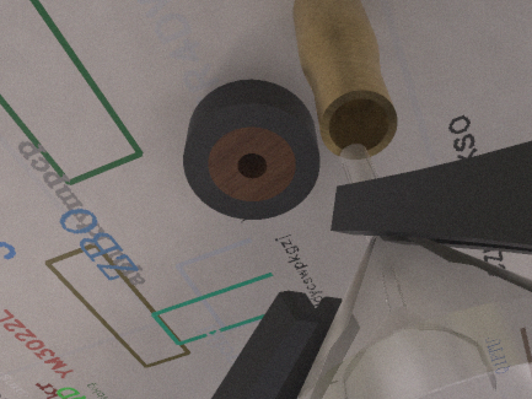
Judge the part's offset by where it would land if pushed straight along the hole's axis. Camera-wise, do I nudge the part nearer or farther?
nearer
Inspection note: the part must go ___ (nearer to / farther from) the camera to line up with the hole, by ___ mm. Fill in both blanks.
Nearer to, 7 mm
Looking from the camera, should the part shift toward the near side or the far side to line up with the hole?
Near side
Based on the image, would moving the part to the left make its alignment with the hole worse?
Yes
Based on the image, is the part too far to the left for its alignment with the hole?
Yes
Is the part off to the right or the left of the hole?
It's off to the left.
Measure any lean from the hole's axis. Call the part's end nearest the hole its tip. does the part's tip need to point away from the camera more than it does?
yes
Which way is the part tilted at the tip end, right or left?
Left
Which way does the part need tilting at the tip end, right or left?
Right
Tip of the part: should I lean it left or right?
Right.
